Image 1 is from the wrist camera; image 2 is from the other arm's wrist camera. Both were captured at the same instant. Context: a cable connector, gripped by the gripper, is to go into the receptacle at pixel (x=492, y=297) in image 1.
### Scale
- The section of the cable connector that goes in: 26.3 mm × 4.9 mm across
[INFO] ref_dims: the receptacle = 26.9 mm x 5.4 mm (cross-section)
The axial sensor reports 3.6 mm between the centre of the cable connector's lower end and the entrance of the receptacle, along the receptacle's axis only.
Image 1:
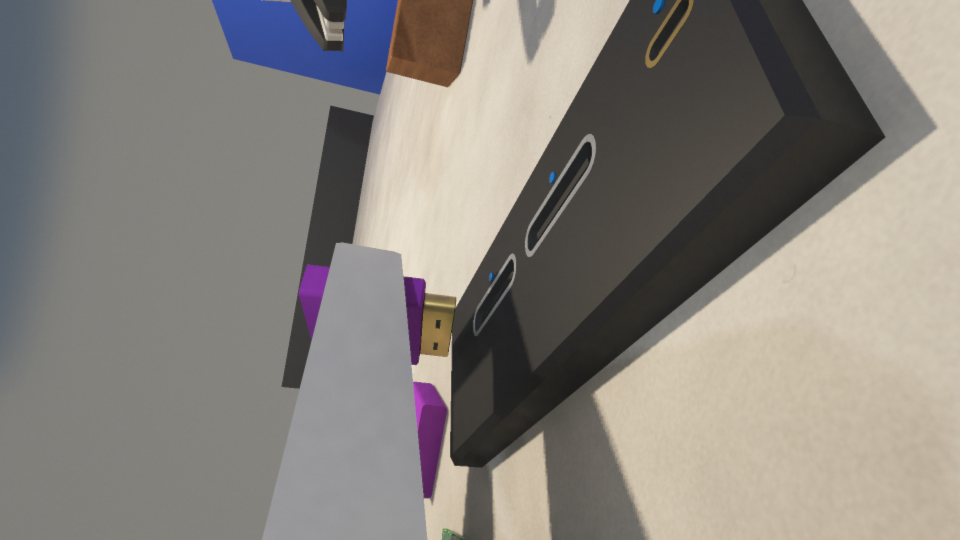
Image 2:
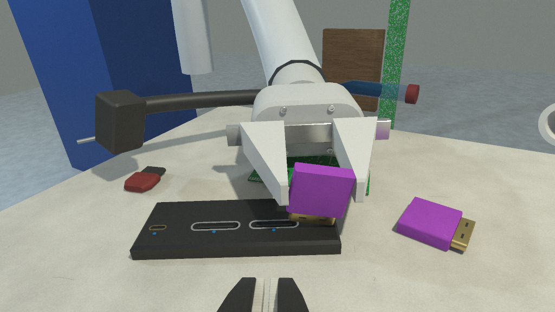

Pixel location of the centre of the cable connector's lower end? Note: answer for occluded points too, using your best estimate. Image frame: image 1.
(452, 328)

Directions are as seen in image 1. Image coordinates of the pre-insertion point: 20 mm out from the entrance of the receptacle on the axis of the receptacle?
(404, 283)

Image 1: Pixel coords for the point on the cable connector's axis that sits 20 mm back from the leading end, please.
(373, 319)

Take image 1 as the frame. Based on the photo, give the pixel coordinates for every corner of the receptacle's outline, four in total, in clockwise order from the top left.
(513, 254), (514, 276), (475, 334), (475, 315)

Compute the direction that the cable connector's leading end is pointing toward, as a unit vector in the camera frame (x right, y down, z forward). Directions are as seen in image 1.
[0.99, 0.12, 0.06]

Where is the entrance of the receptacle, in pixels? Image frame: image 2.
(273, 224)

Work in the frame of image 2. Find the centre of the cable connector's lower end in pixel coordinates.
(311, 220)

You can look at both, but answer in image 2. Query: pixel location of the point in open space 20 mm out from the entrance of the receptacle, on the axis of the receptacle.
(272, 195)

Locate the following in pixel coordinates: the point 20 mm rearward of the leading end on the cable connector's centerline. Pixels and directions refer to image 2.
(318, 193)

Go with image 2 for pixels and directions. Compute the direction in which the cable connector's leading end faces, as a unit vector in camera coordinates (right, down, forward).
[-0.15, 0.83, 0.53]

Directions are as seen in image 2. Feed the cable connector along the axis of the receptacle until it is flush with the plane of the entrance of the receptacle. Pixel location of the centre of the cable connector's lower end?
(311, 225)

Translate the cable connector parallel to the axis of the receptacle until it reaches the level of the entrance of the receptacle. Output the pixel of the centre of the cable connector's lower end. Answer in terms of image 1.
(465, 330)

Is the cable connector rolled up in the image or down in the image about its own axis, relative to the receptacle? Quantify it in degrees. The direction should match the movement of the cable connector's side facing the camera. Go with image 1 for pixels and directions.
1° up

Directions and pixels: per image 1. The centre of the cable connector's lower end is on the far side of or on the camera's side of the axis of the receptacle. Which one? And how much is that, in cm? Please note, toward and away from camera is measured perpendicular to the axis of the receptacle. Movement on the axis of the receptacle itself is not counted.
2.0 cm to the far side

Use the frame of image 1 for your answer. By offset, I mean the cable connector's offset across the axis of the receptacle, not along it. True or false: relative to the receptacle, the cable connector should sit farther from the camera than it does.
False

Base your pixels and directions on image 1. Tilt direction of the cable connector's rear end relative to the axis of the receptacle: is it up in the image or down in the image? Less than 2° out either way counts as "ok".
ok

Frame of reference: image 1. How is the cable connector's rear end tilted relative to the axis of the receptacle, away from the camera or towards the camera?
away

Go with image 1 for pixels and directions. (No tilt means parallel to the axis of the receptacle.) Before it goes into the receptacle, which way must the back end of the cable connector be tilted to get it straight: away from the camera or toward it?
The back end must be tilted 12° toward the camera.

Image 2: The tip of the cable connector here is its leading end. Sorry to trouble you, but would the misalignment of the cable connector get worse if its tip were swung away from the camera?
Yes
